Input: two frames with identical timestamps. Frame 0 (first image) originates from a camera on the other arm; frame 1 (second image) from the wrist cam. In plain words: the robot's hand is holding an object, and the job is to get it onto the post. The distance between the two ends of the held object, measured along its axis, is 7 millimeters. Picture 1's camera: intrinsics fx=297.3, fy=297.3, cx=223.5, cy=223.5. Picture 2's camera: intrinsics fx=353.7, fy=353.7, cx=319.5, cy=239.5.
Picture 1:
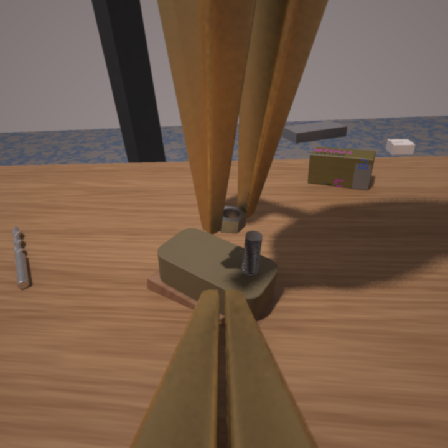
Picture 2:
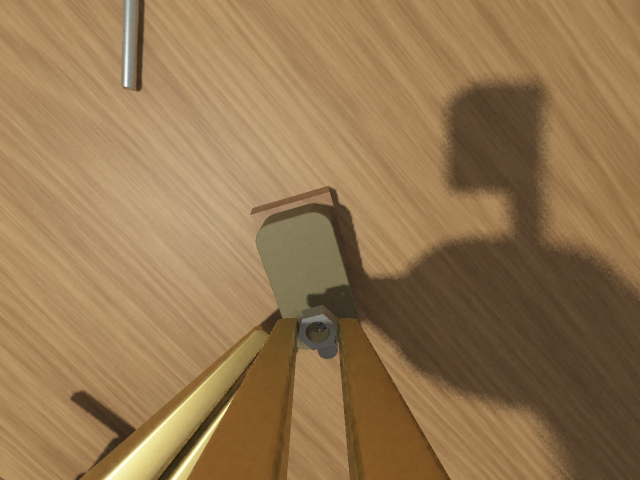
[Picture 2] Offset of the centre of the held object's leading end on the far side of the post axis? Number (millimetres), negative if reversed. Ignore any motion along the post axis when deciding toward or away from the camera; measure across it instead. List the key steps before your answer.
Picture 2: leading end at [317, 322], post at [327, 350]
Picture 1: leading end at [229, 225], post at [254, 235]
Let g be the gap along the axis, d the offset away from picture 2's camera, and s the offset to the right in picture 2
s ≈ -3.4 mm
In picture 2 it looks -10.1 mm out along the axis: 0.57 g + 0.82 d + 0.02 s = -10.1
In picture 1 it looks 2.9 mm out along the axis: 0.82 g - 0.35 d + 0.46 s = 2.9
Solving: g = 0.2 mm, d = -12.4 mm
Answer: -12.4
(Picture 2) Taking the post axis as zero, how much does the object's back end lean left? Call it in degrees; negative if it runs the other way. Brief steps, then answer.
Leading end at [317, 322]
10 mm back along its center line: [317, 337]
If it were straight, that would be at [317, 337]
The difference has a component of 0.0 px right
At about 2.96 px/mm, that's 0.0 / 2.96 = 0.0 mm
Its back end leans asin(0.0 / 10) = 0° that way
Answer: 0
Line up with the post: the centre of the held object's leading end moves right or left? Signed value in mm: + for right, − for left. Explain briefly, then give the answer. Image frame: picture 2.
Leading end at [317, 322], post at [327, 350]
Gap along the axis ≈ 0.2 mm
Pushed straight on, it lands at [317, 322]
Its miss has a component of 9.2 px left
Scale that way ≈ 2.7 px/mm
Offset = 9.2 / 2.7 = 3.4 mm
Answer: 3.4
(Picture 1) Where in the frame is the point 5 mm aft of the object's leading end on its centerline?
[230, 216]
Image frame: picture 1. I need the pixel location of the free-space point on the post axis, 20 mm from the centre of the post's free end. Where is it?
[259, 195]
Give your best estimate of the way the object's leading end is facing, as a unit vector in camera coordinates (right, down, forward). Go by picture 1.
[-0.05, 0.83, 0.55]
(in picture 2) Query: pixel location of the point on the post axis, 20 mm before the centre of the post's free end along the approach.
[329, 387]
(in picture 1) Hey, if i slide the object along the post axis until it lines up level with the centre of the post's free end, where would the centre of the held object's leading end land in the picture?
[229, 226]
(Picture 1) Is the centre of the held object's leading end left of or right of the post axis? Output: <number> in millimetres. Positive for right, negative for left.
-11.5
